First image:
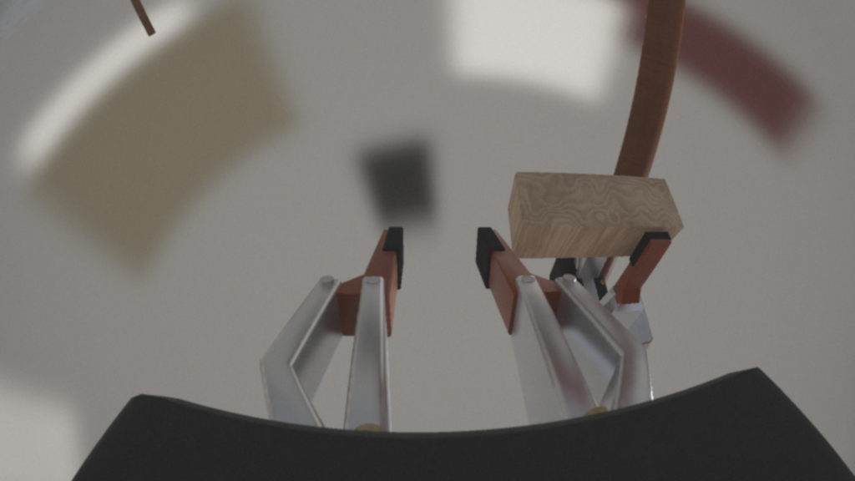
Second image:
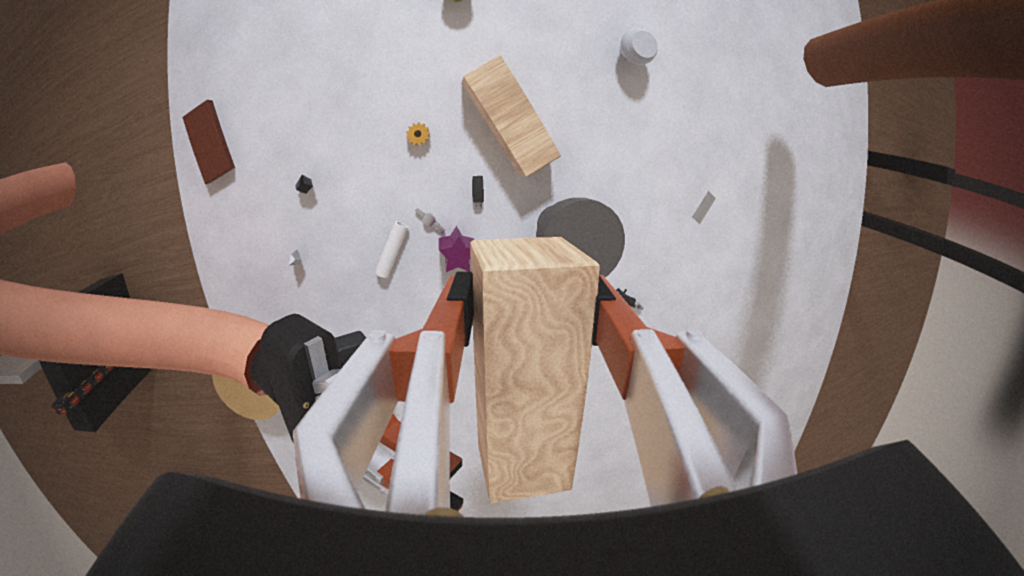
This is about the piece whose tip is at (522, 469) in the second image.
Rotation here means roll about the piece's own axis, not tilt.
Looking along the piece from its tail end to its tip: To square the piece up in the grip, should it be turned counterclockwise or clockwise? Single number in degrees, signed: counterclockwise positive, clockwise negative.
-10
